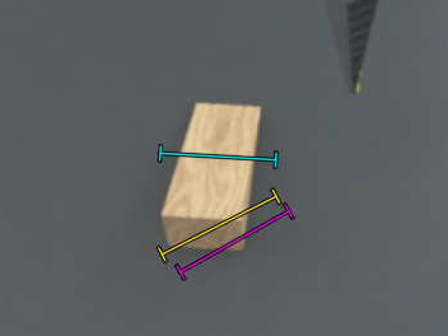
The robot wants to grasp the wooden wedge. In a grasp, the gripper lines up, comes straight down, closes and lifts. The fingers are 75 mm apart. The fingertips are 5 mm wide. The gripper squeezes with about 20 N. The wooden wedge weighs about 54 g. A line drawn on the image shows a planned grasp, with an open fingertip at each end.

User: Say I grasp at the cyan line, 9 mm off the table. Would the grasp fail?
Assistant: No.
